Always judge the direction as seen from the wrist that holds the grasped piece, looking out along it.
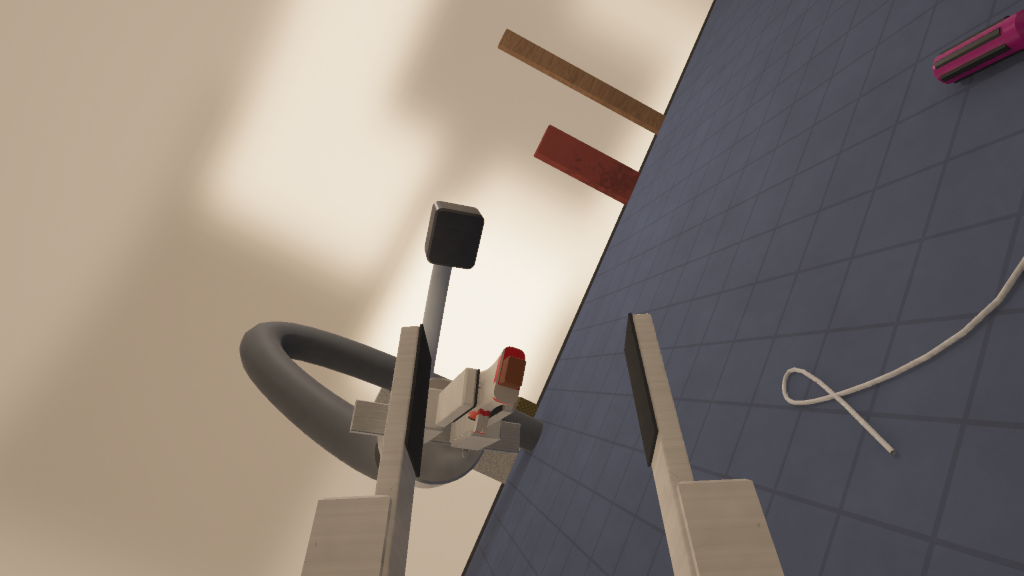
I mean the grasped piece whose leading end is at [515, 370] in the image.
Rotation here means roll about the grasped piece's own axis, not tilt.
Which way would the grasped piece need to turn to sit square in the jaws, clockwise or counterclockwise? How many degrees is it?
Clockwise, 7 degrees
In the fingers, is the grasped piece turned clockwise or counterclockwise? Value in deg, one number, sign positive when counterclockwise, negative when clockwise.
7
